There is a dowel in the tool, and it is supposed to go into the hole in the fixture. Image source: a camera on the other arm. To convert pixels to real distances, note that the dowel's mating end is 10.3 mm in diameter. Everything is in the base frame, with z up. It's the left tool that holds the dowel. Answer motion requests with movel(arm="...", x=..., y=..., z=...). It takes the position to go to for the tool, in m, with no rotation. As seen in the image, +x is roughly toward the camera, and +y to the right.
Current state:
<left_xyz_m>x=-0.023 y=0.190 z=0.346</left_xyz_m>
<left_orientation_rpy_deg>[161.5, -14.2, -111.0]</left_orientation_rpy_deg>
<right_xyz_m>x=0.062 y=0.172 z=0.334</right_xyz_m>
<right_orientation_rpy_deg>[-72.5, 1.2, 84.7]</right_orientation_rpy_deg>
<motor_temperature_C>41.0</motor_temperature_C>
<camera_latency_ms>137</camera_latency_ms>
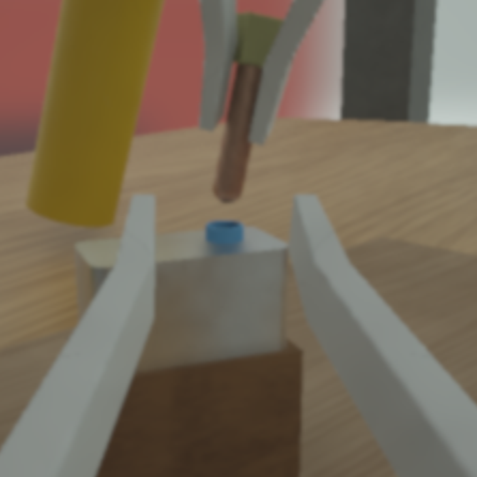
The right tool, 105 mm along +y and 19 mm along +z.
movel(arm="right", x=0.062, y=0.277, z=0.353)

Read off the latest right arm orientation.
[-72.5, 1.2, 84.7]
